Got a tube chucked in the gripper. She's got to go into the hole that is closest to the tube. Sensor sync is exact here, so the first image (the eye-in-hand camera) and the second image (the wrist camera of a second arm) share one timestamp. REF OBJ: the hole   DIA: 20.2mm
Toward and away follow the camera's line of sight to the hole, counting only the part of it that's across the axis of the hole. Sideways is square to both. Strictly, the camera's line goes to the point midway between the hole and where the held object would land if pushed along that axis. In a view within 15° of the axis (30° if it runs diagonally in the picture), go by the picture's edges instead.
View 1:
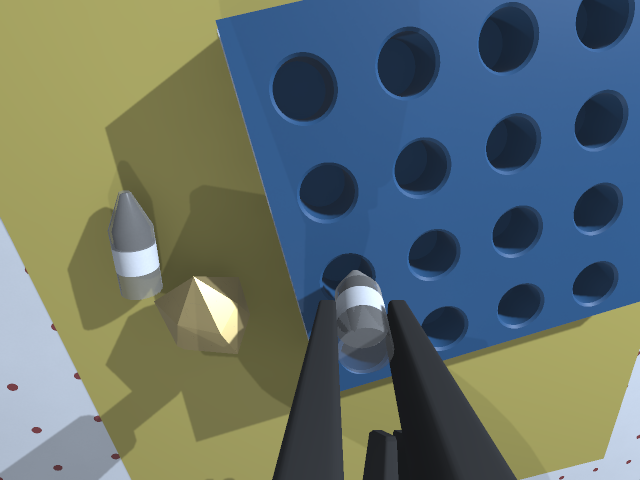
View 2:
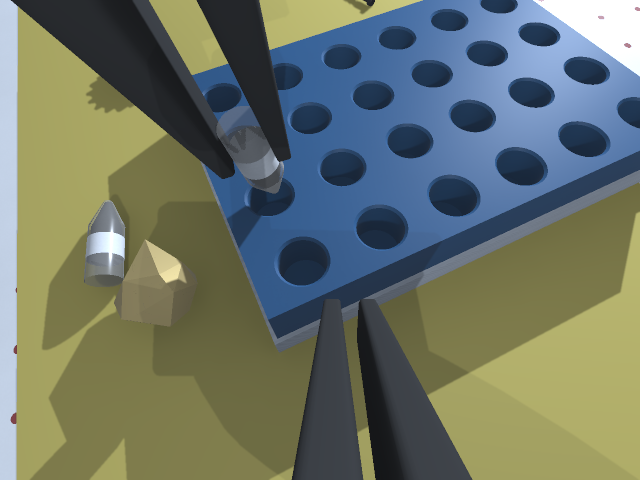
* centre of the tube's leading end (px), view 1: (355, 274)
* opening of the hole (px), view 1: (348, 279)
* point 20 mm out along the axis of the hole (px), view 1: (360, 305)
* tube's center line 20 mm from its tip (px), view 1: (359, 303)
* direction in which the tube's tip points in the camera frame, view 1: [0.00, -0.41, 0.91]
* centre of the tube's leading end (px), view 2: (274, 189)
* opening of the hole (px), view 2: (269, 195)
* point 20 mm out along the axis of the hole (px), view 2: (262, 165)
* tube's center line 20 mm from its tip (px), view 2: (260, 164)
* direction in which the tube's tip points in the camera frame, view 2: [0.18, 0.39, 0.90]
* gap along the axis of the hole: 0.5 mm
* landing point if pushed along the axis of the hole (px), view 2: (274, 190)
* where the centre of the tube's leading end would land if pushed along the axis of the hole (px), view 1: (354, 273)
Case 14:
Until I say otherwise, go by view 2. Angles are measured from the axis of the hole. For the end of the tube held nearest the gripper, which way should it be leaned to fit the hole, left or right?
right
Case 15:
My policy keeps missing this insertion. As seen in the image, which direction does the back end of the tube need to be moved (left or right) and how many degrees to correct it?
Right, 9 degrees
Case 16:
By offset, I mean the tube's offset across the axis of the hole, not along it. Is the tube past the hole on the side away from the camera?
Yes
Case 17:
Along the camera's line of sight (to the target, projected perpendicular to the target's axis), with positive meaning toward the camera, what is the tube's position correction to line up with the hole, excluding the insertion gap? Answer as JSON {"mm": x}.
{"mm": 2.3}
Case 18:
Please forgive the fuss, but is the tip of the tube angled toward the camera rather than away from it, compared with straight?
No
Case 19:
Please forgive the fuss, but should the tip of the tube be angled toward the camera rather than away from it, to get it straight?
Yes
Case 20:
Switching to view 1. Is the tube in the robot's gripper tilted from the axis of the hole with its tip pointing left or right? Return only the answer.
right
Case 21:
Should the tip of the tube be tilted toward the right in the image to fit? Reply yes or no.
no
